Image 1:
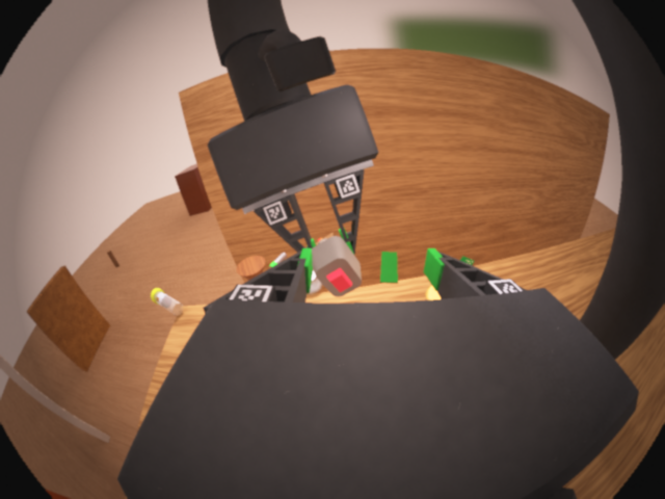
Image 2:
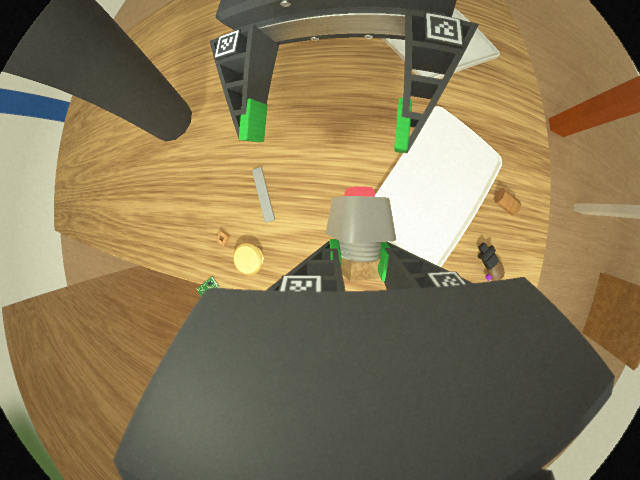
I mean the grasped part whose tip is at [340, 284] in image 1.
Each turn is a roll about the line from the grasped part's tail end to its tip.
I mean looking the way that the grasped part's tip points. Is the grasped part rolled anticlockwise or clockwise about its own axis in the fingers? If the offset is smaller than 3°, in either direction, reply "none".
Clockwise
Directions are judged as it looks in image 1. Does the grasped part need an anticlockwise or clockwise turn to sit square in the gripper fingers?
Clockwise
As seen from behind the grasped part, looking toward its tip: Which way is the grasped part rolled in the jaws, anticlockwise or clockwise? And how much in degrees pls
14° clockwise
